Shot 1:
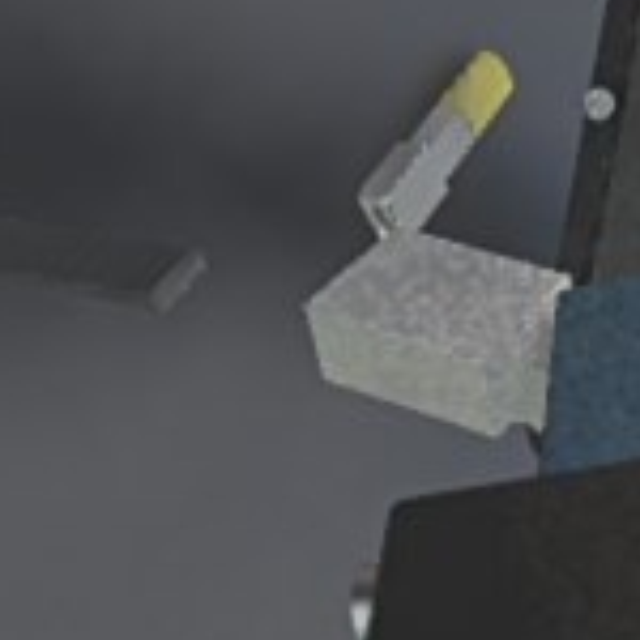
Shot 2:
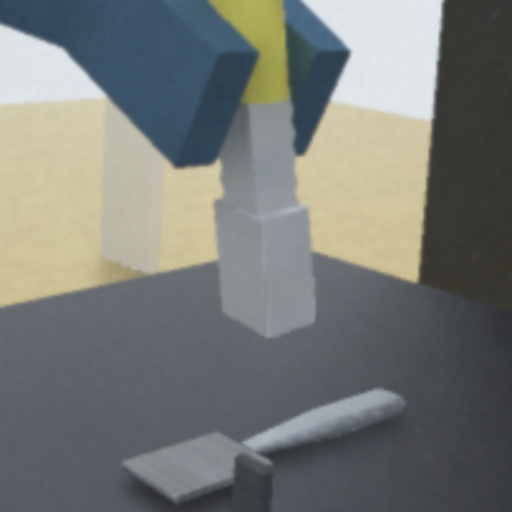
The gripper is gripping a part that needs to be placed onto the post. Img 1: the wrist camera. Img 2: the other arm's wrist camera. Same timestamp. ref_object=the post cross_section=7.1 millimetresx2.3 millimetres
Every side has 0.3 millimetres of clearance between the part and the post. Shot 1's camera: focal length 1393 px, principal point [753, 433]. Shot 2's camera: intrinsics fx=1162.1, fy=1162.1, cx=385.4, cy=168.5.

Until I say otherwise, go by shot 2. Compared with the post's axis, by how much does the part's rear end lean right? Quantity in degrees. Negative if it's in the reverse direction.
-7
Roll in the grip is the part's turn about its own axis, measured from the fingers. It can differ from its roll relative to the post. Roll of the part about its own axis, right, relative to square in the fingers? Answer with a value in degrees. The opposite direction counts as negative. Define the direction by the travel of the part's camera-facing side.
-8
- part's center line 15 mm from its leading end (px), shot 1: [510, 348]
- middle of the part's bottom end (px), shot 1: [360, 301]
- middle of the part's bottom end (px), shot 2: [268, 318]
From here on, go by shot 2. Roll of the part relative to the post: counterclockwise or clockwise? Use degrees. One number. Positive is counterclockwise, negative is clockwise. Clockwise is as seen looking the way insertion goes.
-8
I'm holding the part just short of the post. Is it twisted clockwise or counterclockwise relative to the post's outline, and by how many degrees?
Clockwise, 8 degrees.
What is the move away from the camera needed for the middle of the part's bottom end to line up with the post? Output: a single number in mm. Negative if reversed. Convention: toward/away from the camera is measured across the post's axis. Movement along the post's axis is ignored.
-1.0
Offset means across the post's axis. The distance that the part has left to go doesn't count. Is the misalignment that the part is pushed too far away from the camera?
Yes
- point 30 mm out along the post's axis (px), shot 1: [450, 325]
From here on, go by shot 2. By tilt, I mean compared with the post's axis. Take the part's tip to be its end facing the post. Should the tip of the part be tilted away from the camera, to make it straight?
No
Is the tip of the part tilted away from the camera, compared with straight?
Yes
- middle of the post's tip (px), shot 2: [254, 460]
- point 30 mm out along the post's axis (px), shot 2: [266, 261]
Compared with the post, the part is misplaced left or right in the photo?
Right
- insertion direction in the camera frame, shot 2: [-0.08, 0.98, 0.19]
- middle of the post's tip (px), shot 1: [184, 280]
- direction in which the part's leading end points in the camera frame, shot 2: [0.04, 0.96, 0.27]
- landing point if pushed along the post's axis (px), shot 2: [260, 457]
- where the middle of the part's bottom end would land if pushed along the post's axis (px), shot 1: [176, 270]
